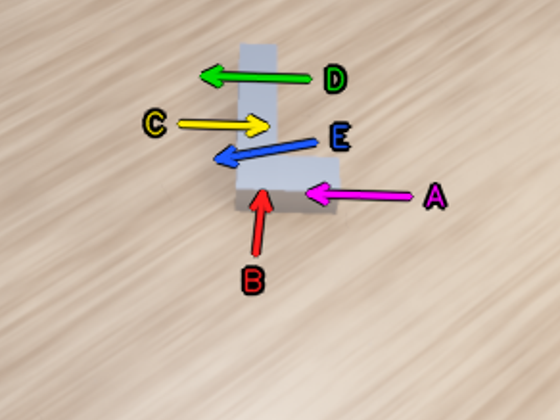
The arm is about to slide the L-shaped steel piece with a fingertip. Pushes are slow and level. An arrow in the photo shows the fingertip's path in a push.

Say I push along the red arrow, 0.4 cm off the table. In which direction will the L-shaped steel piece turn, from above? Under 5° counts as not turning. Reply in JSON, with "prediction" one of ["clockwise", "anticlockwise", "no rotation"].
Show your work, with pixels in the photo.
The push goes from [255, 253] to [262, 193].
In the photo, it goes mostly up.
The center of mass is at [268, 139]. Projected to the push's height, it's at [268, 146].
The push's line passes through the center of mass.
Pushing up, through the center of mass, slides it with almost no turn.
Answer: {"prediction": "no rotation"}
